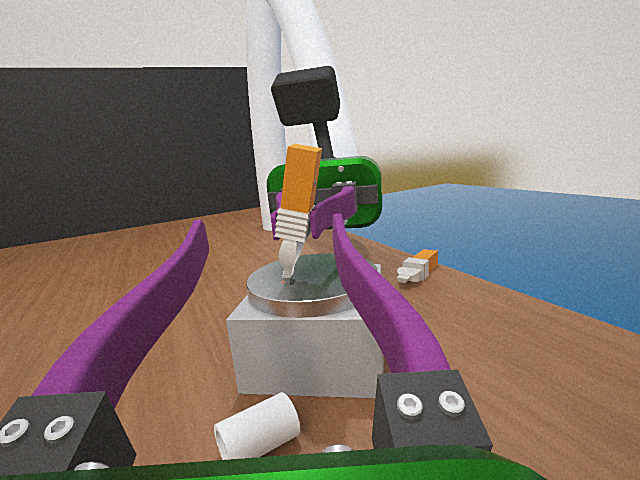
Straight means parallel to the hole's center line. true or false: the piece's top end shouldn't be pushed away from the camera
false
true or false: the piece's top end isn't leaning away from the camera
true
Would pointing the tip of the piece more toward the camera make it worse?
No
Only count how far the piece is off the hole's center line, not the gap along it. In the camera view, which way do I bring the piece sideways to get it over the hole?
To the right
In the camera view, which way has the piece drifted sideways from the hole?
To the left
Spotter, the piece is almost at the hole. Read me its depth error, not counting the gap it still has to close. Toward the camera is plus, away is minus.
+3.4 mm
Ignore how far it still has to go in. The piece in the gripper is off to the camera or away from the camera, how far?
To the camera, 3.4 mm.
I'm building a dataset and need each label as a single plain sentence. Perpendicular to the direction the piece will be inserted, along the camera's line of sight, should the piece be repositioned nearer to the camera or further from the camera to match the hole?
It should be repositioned further from the camera.
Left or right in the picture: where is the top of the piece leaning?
Right
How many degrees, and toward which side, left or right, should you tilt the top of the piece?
13 degrees, left
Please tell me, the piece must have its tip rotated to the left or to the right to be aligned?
To the right.
